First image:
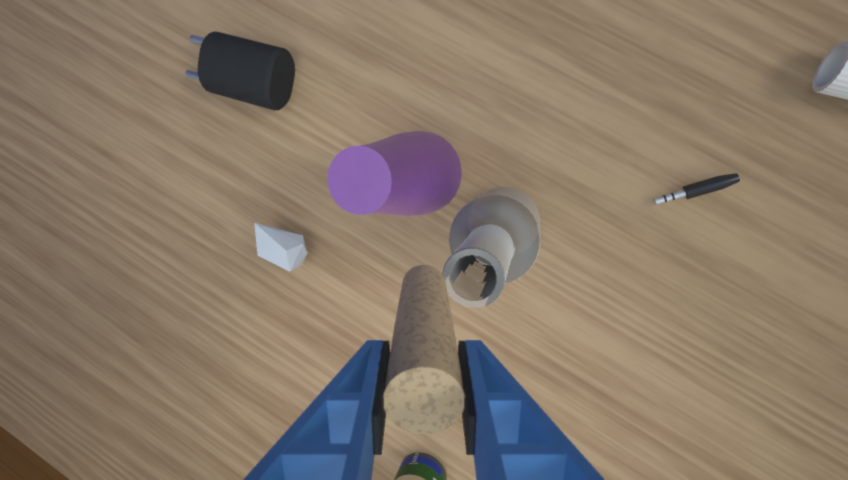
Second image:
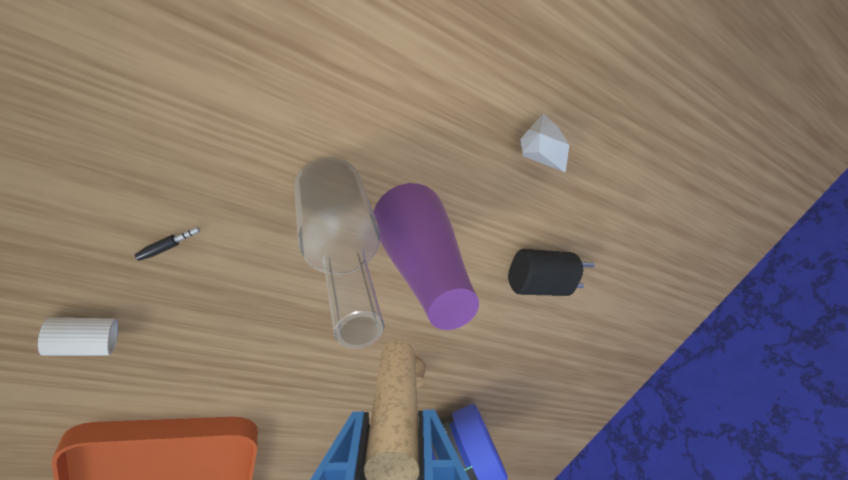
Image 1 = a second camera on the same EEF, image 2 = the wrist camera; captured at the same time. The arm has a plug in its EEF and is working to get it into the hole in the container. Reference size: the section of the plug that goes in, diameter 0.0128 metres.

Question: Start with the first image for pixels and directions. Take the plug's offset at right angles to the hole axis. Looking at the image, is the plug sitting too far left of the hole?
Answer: Yes

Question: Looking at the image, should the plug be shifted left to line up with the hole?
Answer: No

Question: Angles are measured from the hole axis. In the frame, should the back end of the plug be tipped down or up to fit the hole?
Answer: up

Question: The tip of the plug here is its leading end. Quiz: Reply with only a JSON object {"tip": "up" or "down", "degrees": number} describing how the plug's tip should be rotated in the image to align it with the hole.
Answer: {"tip": "down", "degrees": 9.4}

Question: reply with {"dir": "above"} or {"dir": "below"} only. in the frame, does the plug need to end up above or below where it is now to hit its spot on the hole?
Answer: {"dir": "below"}

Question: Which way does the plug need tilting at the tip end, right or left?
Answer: Right
